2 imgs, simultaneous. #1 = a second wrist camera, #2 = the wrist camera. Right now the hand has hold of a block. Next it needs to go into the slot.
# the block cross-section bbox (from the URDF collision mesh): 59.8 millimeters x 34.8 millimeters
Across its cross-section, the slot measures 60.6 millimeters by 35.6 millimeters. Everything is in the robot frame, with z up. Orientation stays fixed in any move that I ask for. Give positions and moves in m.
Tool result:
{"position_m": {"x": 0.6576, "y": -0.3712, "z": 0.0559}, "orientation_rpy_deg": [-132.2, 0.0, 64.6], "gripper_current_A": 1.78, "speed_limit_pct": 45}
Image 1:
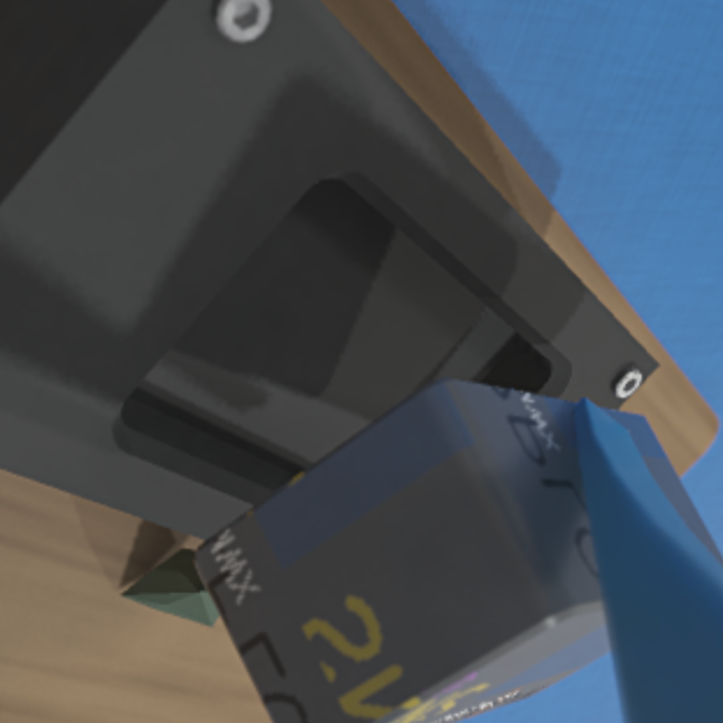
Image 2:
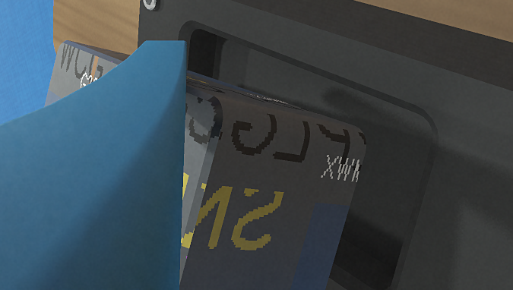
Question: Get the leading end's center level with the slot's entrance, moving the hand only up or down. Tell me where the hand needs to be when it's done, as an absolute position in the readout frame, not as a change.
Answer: {"x": 0.6576, "y": -0.3712, "z": 0.0389}
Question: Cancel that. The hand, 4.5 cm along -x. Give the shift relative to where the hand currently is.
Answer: {"x": -0.0450, "y": 0.0000, "z": 0.0000}
